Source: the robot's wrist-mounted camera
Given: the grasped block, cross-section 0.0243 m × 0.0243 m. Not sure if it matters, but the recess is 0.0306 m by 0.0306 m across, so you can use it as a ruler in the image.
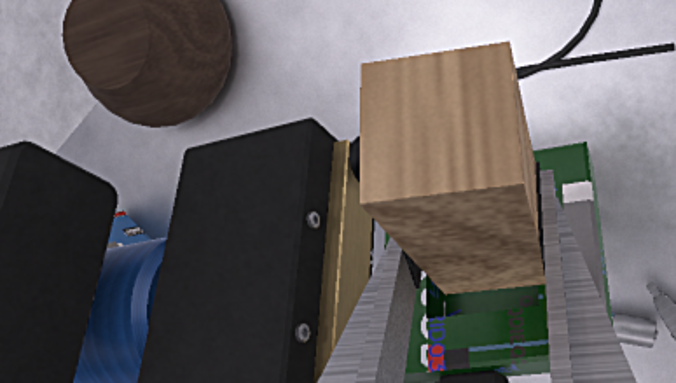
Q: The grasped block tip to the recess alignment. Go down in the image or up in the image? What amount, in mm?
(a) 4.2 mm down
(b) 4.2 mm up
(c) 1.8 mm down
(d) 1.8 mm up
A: b
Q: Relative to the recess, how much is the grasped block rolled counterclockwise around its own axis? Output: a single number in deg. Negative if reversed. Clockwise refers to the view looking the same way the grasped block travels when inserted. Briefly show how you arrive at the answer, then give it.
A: Across its tip, its midline runs from [443, 244] to [545, 232]
Matched to the recess, that would run from [443, 243] to [545, 233]
So it's rolled about 1° counterclockwise
Final answer: 1
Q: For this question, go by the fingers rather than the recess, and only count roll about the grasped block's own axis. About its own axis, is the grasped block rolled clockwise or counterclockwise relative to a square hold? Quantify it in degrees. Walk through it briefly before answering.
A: Across its tip, its midline runs from [443, 244] to [545, 232]
Square in the fingers, that would run from [443, 243] to [545, 233]
So it's rolled about 1° counterclockwise
Final answer: Counterclockwise, 1°
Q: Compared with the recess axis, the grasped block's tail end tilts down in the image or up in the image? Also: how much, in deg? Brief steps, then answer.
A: Tip at [493, 238]
50 mm back along its center line: [449, 146]
If it were straight, that would be at [415, 129]
The difference has a component of 20.8 px down in the image
At about 5.15 px/mm, that's 20.8 / 5.15 = 4.0 mm
Its tail end leans asin(4.0 / 50) = 5° that way, so its tip points up in the image
Final answer: Down, 5°
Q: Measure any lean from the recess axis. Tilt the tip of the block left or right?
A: Right
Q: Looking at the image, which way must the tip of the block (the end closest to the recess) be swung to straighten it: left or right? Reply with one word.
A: right
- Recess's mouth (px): [479, 257]
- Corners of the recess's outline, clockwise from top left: [427, 214], [531, 198], [539, 306], [426, 318]
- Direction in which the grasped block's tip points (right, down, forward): [0.17, 0.37, 0.92]
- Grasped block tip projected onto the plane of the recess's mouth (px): [515, 268]
